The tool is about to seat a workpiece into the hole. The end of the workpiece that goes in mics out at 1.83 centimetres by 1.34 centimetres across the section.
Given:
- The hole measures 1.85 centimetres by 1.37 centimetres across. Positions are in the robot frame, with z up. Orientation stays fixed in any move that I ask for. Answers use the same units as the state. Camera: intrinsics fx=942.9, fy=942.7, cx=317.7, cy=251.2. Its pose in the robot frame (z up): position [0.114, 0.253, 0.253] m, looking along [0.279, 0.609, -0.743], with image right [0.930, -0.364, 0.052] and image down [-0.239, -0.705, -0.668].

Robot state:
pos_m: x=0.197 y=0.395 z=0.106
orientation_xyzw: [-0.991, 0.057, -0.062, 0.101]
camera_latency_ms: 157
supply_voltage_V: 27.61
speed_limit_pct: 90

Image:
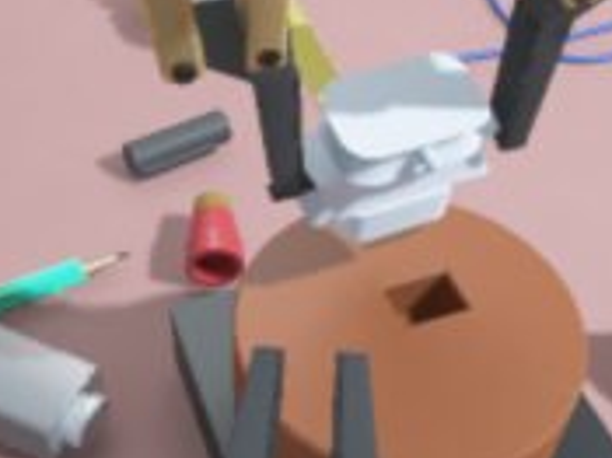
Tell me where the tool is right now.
x=0.197 y=0.395 z=0.106
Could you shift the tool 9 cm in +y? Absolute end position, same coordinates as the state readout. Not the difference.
x=0.197 y=0.485 z=0.106
